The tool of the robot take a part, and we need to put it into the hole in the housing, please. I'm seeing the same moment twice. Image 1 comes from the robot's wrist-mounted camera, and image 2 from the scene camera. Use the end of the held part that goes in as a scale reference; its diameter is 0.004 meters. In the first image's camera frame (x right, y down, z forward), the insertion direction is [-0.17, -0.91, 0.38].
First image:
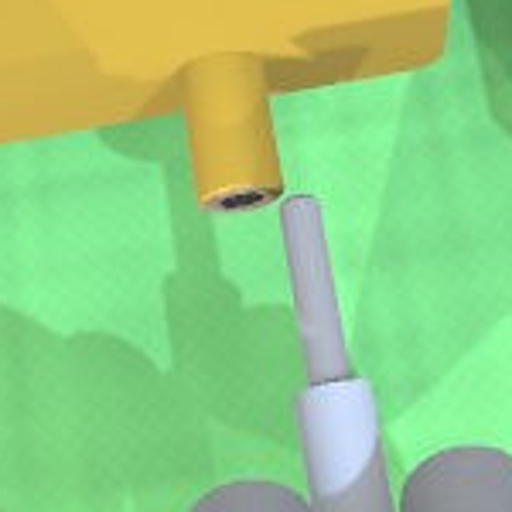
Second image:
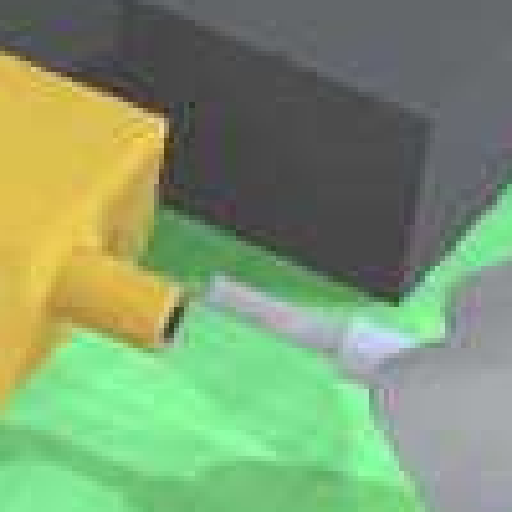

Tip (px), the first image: (297, 198)
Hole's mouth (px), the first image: (241, 200)
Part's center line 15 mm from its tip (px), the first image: (325, 355)
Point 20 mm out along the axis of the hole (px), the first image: (275, 408)
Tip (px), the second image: (207, 289)
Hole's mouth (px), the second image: (172, 322)
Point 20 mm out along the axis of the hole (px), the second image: (329, 387)
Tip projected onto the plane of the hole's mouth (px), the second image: (196, 284)
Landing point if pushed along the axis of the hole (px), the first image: (294, 183)

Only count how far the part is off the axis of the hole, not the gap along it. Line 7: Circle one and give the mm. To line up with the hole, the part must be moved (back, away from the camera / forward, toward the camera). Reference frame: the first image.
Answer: Back, away from the camera, 2.4 mm

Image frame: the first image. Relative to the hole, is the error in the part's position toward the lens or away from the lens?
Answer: Toward the lens

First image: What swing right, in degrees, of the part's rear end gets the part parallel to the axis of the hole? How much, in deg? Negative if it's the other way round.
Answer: 0

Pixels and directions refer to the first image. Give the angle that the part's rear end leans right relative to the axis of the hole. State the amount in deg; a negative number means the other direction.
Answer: 0

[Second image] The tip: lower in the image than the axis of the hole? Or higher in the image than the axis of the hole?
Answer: Higher
